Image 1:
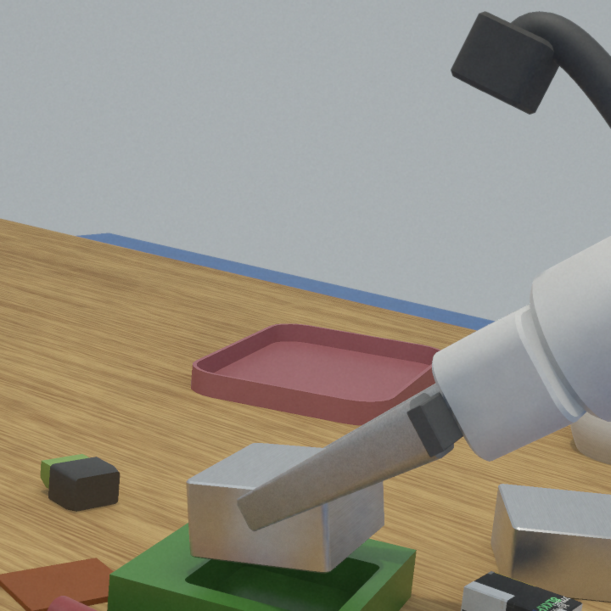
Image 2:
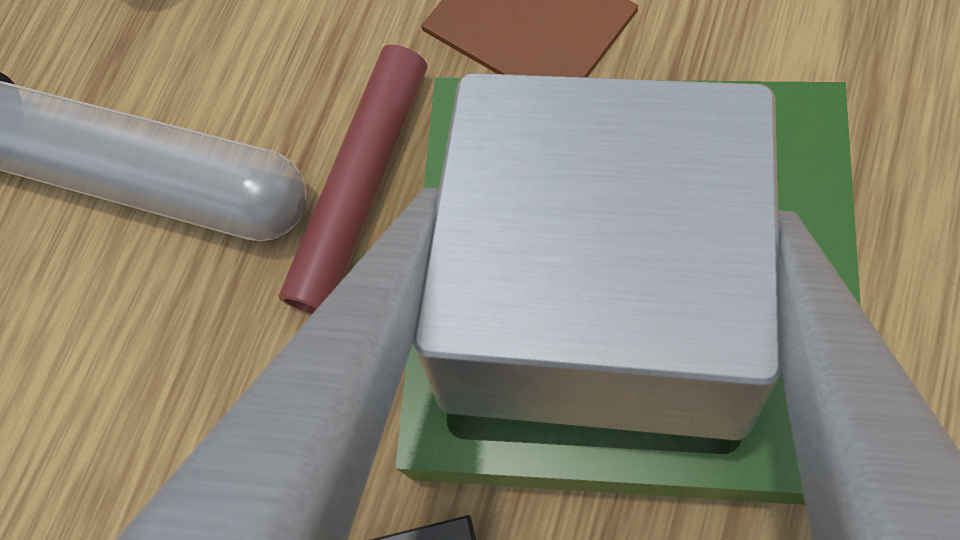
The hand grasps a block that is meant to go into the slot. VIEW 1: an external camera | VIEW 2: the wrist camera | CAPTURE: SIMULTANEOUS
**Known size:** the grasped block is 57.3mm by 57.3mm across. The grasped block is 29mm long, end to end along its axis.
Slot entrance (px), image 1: x=285, y=573
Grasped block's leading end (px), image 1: x=289, y=540
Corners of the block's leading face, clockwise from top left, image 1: x=189, y=556, x=257, y=511, x=384, y=525, x=327, y=573
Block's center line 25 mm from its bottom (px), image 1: x=287, y=477
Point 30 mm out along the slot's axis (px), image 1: x=292, y=499
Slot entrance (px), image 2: x=595, y=305
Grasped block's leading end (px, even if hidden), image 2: x=599, y=287
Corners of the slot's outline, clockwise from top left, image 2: x=467, y=174, x=736, y=181, x=742, y=455, x=445, y=438
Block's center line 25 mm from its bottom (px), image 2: x=602, y=223
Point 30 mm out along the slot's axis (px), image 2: x=599, y=256
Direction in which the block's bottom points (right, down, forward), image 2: [0.09, 0.46, 0.88]
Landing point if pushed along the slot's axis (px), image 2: x=597, y=307
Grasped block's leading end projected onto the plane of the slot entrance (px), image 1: x=286, y=573

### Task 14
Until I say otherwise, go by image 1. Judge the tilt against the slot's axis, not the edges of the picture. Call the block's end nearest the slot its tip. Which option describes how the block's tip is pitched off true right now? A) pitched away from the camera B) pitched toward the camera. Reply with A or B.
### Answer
B

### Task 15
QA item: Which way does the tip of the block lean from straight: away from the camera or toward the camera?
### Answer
The tip leans 2.4° toward the camera.

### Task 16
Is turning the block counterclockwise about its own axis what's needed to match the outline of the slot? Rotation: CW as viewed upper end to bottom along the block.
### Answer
Yes

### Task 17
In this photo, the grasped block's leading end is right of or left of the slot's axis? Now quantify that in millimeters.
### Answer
Right, 1 mm

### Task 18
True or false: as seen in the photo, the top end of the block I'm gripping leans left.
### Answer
True

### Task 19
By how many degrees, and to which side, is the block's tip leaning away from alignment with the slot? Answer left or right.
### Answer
7.9 degrees, right
